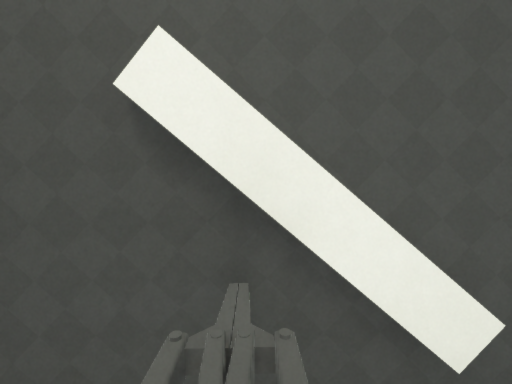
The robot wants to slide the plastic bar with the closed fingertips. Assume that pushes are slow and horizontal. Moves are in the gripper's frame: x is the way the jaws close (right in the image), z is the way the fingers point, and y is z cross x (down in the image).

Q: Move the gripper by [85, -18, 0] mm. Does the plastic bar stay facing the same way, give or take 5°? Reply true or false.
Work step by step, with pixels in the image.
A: The push goes from [239, 291] to [390, 257].
In the image, it goes mostly right.
The center of mass is at [314, 207].
The push's line passes below the center of mass.
Pushing right, below the center of mass, turns it counterclockwise.
Answer: false
